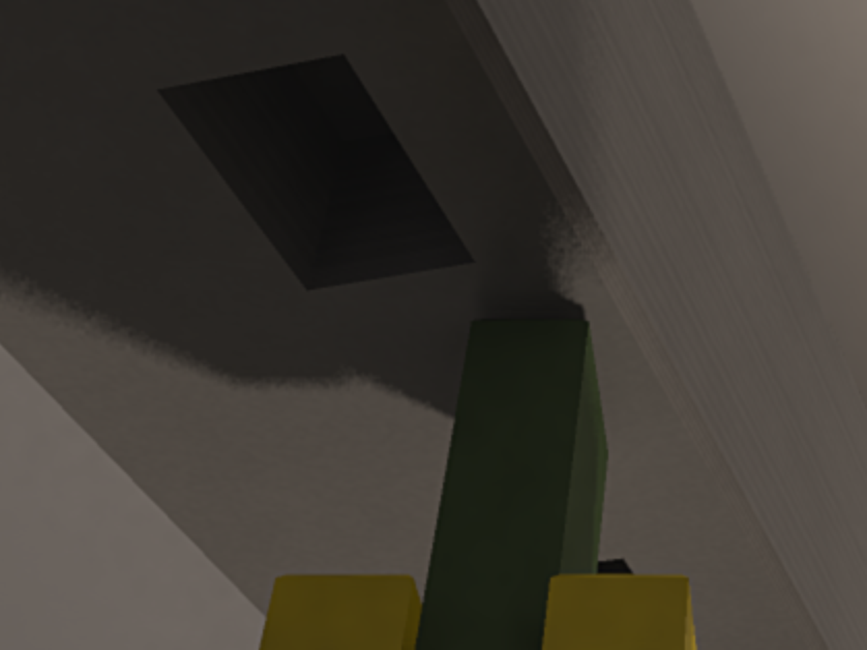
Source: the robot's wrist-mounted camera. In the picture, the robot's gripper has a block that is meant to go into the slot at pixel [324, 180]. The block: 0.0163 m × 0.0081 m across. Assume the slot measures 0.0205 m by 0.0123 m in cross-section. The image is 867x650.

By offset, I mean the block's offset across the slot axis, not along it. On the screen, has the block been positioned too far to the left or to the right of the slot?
It has been positioned too far to the right.

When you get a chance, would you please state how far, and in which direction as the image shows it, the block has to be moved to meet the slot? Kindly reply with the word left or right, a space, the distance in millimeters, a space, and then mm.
left 16.8 mm

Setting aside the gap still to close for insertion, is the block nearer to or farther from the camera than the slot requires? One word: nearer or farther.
farther

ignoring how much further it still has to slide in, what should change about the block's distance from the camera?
make it closer

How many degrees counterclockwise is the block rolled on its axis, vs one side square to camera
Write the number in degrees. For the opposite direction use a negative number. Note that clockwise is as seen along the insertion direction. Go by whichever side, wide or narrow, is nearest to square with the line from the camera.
10

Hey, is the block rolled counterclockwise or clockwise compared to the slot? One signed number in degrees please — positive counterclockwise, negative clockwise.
-15

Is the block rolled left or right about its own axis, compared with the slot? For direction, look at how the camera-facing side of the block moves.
Right

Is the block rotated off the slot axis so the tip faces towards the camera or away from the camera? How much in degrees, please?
Away, 1°
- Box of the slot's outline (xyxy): [156, 53, 475, 290]
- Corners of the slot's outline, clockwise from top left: [156, 89], [343, 53], [475, 262], [306, 290]
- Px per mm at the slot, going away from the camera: 10.0
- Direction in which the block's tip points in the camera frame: [0.00, -0.70, 0.72]

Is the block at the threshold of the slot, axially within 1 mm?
Yes
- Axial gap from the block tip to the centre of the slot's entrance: 0.2 mm
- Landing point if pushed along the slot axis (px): [544, 377]
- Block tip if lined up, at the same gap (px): [323, 183]
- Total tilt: 1°
